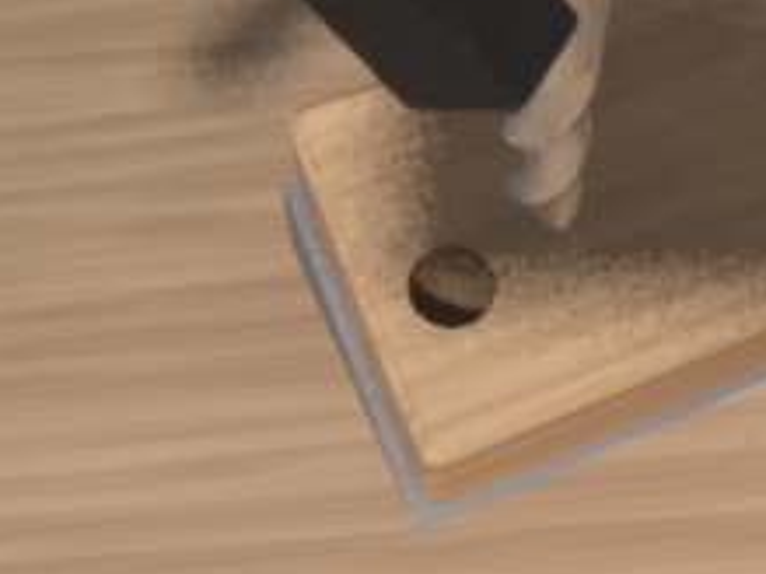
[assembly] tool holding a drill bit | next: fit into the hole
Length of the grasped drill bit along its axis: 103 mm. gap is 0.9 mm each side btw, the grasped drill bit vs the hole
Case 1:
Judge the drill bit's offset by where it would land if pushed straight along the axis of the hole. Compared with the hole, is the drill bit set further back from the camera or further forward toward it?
Further back
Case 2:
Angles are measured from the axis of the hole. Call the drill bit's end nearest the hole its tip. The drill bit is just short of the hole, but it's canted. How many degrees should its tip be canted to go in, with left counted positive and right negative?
+3°
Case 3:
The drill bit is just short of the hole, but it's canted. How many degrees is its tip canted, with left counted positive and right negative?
-3°
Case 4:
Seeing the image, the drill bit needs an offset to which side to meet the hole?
The left
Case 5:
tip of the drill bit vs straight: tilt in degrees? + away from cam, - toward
+9°
